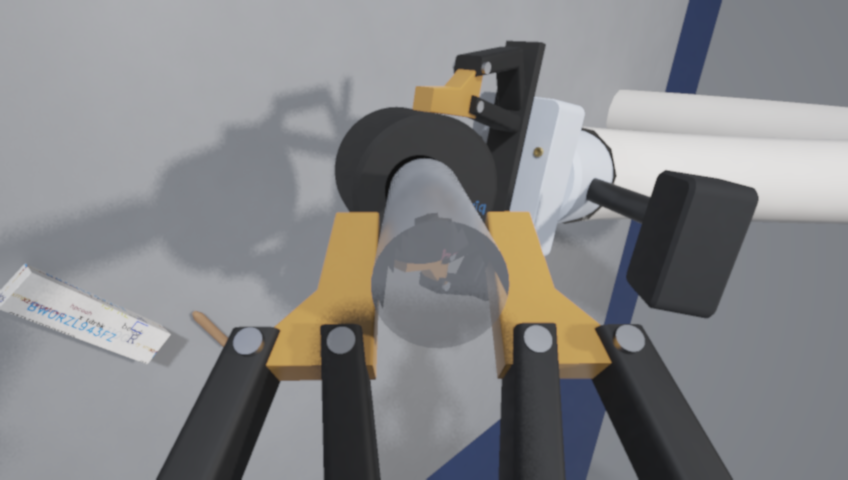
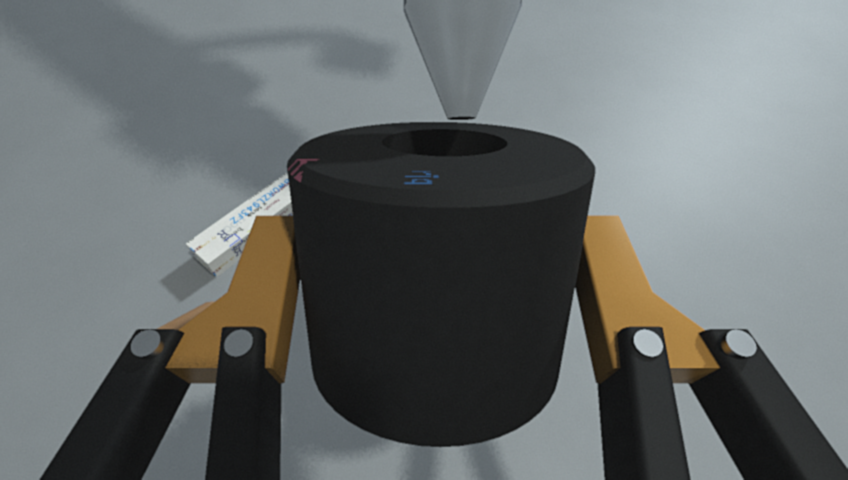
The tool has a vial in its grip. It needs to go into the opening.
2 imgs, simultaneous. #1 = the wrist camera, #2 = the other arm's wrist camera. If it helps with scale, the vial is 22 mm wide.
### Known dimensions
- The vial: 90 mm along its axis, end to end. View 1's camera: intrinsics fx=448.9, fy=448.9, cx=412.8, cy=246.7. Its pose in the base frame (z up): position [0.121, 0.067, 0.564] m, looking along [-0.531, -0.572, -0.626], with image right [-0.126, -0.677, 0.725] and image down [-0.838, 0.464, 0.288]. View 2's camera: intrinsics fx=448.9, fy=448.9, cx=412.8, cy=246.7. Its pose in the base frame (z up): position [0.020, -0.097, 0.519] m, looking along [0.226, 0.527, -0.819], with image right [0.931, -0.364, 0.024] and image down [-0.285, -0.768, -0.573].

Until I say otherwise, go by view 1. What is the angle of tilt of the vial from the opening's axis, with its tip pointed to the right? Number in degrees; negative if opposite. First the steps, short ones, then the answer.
Tip at x=422, y=183
50 mm back along its center line: x=429, y=220
If it were straight, that would be at x=485, y=223
The difference has a component of 53.7 px to the left
At about 3.78 px/mm, that's 53.7 / 3.78 = 14.2 mm
Its back end leans asin(14.2 / 50) = 16° that way, so its tip points to the right
=> 16

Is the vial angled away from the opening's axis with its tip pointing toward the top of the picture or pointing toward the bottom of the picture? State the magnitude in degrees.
down, 2°

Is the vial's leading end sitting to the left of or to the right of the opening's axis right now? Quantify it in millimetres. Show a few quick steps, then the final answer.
Tip at x=422, y=183, opening at x=418, y=189
Gap along the axis ≈ 4.4 mm
Pushed straight in, it lands at x=419, y=180
Its miss has a component of 0.8 px to the right
Scale that way ≈ 2.66 px/mm
Offset = 0.8 / 2.66 = 0.3 mm
=> right, 0.3 mm

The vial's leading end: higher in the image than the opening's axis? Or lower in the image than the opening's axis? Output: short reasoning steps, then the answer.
Tip at x=422, y=183, opening at x=418, y=189
Gap along the axis ≈ 4.4 mm
Pushed straight in, it lands at x=419, y=180
Its miss has a component of 8.9 px toward the top of the picture
Scale that way ≈ 2.74 px/mm
Offset = 8.9 / 2.74 = 3.2 mm
=> higher
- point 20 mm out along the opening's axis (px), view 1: x=437, y=203
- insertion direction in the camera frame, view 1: [-0.29, -0.33, 0.90]
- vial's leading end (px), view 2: x=461, y=118
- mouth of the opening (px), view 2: x=444, y=141
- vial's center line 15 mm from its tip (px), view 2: x=461, y=36
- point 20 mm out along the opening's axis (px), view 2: x=447, y=29
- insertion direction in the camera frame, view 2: [0.00, 0.90, 0.43]
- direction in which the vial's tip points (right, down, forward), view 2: [0.01, 0.99, 0.15]
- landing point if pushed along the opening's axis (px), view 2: x=460, y=140
